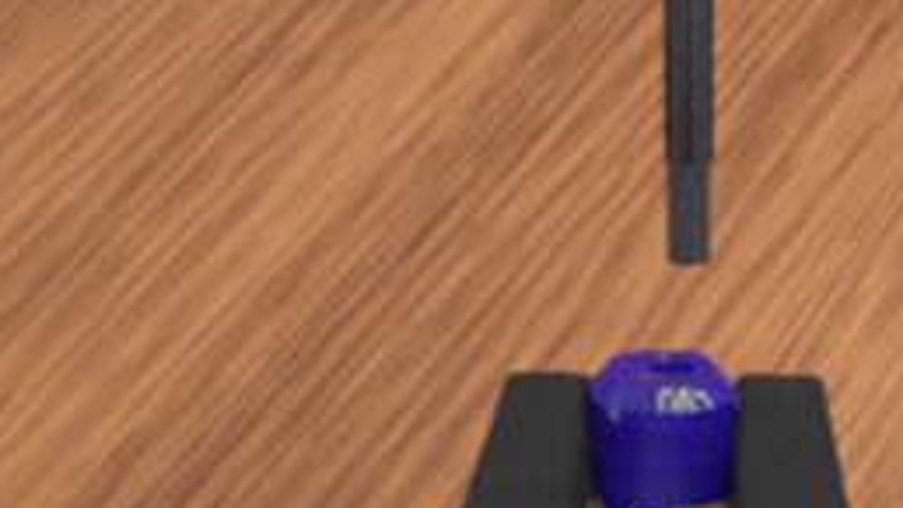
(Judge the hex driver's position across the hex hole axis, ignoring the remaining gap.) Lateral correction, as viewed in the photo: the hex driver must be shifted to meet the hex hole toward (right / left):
Left
